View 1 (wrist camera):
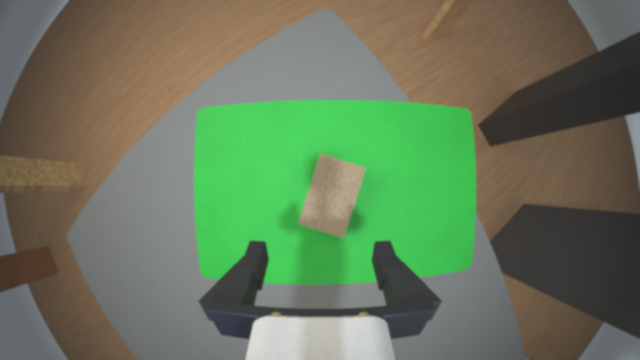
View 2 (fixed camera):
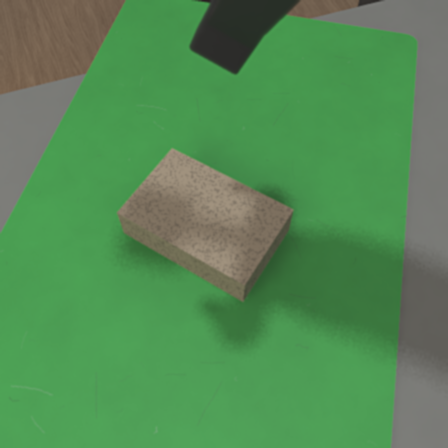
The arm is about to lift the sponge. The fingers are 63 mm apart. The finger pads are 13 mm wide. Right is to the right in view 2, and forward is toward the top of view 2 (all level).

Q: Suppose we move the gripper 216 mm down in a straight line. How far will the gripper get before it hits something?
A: About 181 mm
